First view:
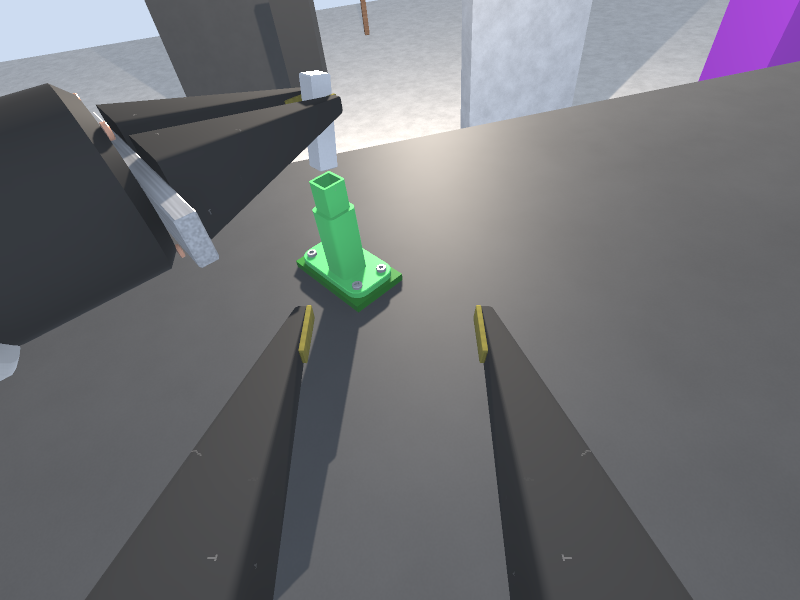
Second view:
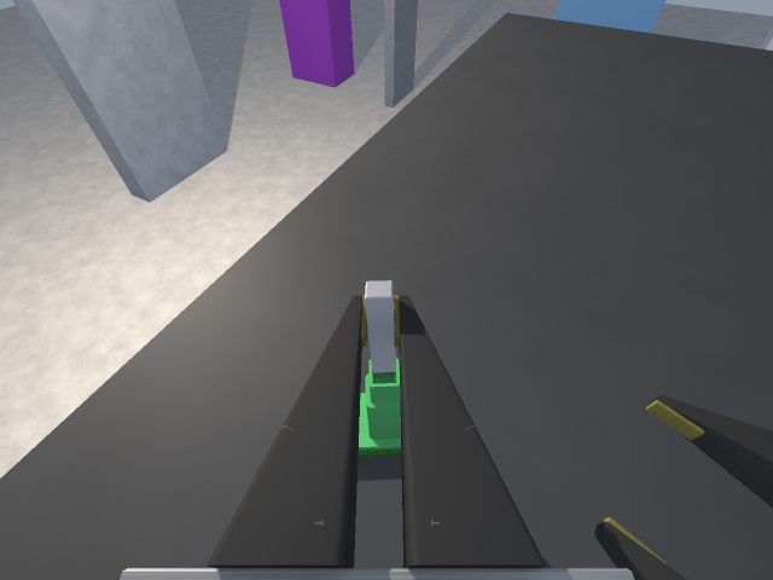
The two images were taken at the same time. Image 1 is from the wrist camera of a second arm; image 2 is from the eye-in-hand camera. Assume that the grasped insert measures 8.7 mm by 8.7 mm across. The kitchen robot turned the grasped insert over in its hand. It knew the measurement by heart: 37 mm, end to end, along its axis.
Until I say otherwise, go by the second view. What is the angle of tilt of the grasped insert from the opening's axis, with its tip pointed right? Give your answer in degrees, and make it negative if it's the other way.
2

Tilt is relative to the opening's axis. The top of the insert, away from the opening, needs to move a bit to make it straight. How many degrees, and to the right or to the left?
2° to the right

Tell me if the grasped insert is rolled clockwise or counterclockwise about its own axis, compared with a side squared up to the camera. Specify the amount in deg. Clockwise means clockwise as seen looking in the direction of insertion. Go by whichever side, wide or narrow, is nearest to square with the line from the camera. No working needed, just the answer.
Clockwise, 4°

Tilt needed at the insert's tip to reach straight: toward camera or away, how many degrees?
Away, 10°

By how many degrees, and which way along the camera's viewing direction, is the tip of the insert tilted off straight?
10° toward the camera

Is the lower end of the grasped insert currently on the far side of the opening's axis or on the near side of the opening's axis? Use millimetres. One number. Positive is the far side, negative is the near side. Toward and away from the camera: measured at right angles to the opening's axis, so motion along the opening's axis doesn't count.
0.1

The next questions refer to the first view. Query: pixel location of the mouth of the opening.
(326, 180)

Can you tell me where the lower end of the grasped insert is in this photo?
(323, 167)

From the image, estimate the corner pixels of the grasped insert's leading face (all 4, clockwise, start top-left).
(311, 166), (326, 162), (336, 167), (321, 171)

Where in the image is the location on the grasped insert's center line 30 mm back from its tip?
(316, 92)

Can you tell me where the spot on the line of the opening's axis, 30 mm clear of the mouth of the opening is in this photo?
(310, 112)

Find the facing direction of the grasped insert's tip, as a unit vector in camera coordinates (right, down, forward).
[-0.01, 0.79, 0.61]

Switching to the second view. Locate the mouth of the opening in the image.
(384, 372)

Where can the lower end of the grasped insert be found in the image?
(384, 363)

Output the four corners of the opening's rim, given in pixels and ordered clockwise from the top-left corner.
(371, 362), (395, 361), (397, 382), (372, 383)

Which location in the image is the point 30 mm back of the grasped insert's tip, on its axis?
(380, 304)

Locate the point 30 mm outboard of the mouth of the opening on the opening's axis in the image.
(383, 328)

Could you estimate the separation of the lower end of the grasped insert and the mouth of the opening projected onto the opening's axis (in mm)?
6.4 mm

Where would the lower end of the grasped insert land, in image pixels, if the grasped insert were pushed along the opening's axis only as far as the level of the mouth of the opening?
(384, 372)

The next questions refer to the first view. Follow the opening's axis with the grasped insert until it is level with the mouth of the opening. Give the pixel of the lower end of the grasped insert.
(326, 180)

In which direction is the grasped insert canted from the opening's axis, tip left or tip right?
Left
